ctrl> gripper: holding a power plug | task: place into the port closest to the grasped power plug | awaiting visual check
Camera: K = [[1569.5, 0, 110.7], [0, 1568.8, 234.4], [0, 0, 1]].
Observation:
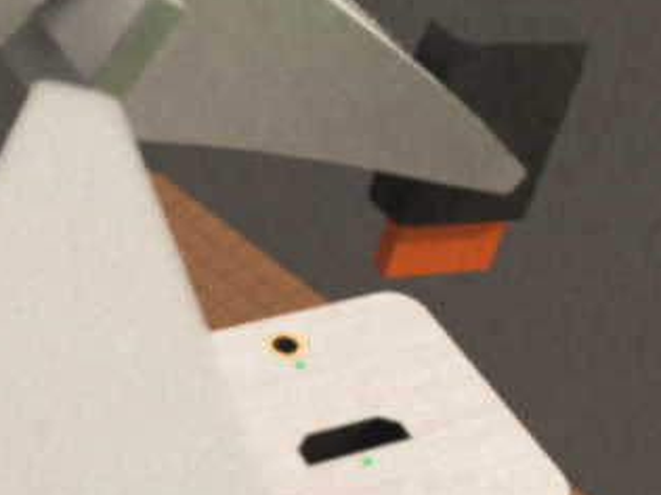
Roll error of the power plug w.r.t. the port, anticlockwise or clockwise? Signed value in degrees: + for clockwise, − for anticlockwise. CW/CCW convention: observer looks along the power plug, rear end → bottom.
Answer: 0.0
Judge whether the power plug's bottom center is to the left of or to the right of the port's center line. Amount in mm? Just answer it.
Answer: Right, 6.3 mm
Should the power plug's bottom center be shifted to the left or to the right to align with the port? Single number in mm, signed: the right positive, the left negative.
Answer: -6.3
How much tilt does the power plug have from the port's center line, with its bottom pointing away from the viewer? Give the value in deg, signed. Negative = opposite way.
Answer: -8.3
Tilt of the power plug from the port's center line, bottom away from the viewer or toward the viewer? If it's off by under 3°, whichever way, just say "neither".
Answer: Toward
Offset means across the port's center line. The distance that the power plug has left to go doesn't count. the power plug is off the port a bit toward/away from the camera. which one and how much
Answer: away, 4.4 mm
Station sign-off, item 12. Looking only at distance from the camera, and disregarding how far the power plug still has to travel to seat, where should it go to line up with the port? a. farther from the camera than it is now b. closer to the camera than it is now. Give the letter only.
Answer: b
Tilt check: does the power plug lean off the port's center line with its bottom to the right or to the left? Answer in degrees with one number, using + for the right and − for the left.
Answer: -5.6
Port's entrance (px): (351, 438)
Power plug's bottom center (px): (425, 262)
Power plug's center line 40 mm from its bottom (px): (493, 76)
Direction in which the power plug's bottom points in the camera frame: [-0.20, 0.83, 0.52]
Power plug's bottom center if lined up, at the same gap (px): (389, 269)
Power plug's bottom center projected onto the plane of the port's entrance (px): (384, 431)
